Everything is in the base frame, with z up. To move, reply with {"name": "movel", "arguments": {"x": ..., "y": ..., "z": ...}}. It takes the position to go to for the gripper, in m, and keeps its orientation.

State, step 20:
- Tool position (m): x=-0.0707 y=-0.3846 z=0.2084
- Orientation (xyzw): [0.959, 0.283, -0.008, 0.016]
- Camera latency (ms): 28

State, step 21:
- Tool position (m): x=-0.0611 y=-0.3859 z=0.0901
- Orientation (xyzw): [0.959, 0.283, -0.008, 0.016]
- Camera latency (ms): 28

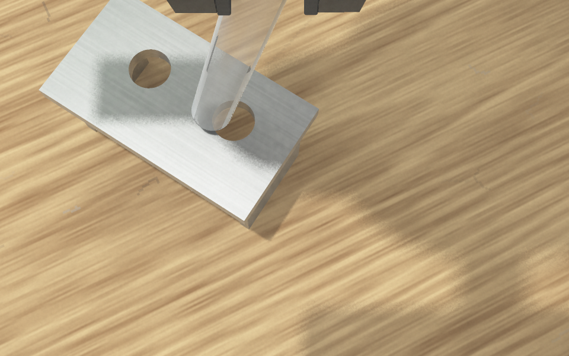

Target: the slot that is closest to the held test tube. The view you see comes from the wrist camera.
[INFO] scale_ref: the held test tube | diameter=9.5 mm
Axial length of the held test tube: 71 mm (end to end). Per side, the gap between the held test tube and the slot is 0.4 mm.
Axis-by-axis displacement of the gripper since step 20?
x=0.0096 y=-0.0013 z=-0.1183
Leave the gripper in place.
{"name": "movel", "arguments": {"x": -0.0611, "y": -0.3859, "z": 0.0901}}
